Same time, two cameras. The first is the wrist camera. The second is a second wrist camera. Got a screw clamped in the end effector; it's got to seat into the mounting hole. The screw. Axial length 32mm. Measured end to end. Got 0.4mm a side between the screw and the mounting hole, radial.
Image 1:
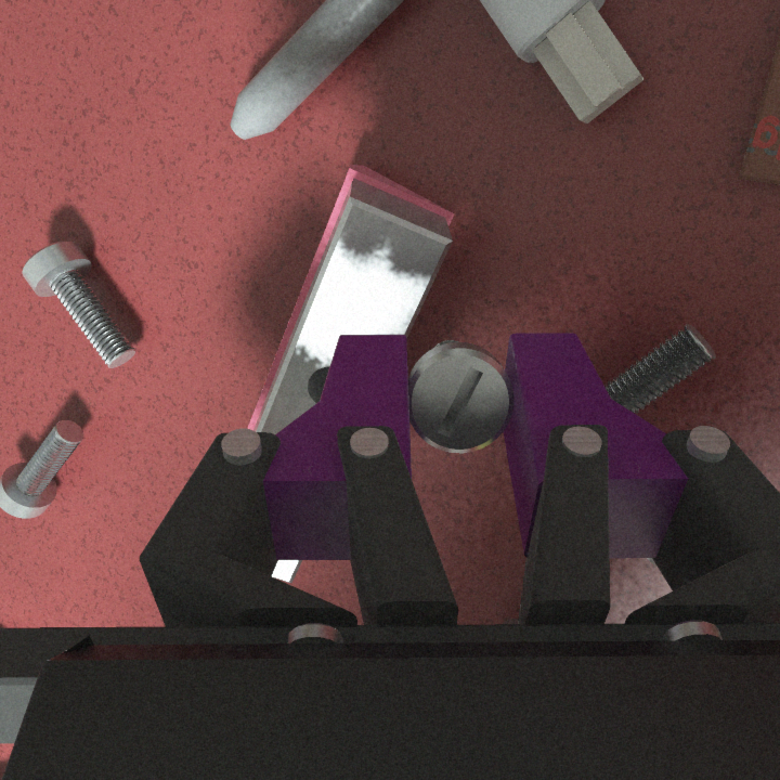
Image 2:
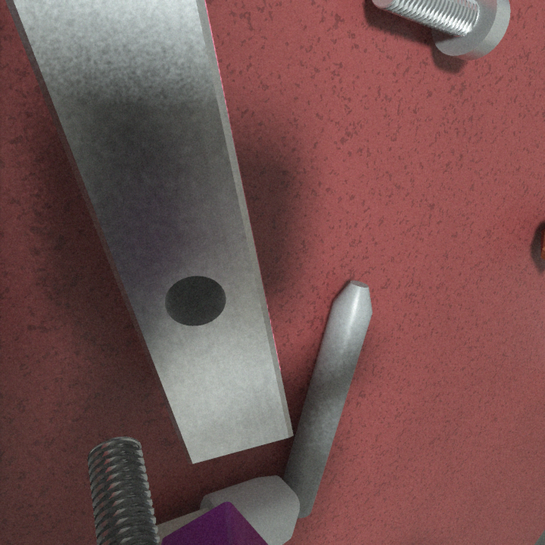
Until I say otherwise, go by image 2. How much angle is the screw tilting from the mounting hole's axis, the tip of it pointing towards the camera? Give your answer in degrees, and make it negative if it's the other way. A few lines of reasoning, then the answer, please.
If it were straight, the screw would be seen about 50° from end-on
It's seen about 58° from end-on
Its rear end leans 58 - 50 = 8° further from the camera, so its tip points nearer to the camera
=> 8
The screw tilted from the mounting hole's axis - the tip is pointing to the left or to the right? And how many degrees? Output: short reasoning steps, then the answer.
Tip at [114, 451]
10 mm back along its center line: [124, 515]
If it were straight, that would be at [110, 511]
The difference has a component of 13.5 px to the right
At about 7.8 px/mm, that's 13.5 / 7.8 = 1.7 mm
Its rear end leans asin(1.7 / 10) = 10° that way, so its tip points to the left
=> 10° left
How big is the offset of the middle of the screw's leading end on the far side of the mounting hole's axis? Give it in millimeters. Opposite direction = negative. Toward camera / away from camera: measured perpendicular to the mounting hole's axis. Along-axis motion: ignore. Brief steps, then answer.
Image 2: tip at [114, 451], mounting hole at [195, 301]
Image 1: tip at [450, 360], mounting hole at [330, 387]
Let g be the gap along the axis, d the offset away from image 2's camera, and s the offset to the right in image 2
s ≈ -12.0 mm
In image 2 it looks 20.4 mm out along the axis: 0.57 g + 0.81 d + 0.11 s = 20.4
In image 1 it looks -8.0 mm out along the axis: 0.44 g - 0.79 d - 0.43 s = -8.0
Solving: g = 8.1 mm, d = 21.1 mm
=> 21.1
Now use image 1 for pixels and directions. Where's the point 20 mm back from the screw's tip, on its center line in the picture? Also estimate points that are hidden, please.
[455, 384]
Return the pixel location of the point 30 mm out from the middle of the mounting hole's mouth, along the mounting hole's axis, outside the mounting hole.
[318, 469]
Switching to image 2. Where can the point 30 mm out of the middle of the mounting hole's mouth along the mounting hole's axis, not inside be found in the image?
[218, 474]
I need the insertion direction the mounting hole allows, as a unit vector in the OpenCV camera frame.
[-0.20, -0.52, 0.83]
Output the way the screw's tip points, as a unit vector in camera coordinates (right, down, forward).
[-0.34, -0.63, 0.69]
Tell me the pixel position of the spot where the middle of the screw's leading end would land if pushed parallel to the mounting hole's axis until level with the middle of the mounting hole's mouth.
[117, 411]
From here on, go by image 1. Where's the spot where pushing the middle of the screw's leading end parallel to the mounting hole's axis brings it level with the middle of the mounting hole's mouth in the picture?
[446, 343]
